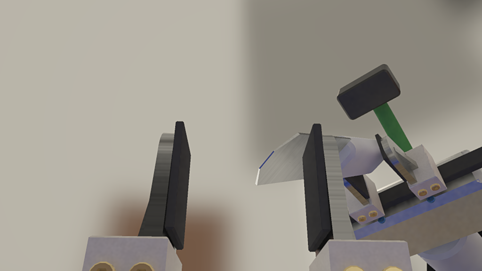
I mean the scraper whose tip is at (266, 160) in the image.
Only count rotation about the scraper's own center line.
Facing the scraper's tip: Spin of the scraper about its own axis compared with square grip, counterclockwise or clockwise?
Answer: Counterclockwise

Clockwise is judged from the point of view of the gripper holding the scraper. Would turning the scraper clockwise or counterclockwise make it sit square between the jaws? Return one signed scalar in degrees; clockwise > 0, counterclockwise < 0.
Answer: -20

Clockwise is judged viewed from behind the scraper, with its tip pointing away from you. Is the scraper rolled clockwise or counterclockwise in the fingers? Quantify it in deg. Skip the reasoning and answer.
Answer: Clockwise, 20°

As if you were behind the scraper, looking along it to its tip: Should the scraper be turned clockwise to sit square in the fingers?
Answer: No
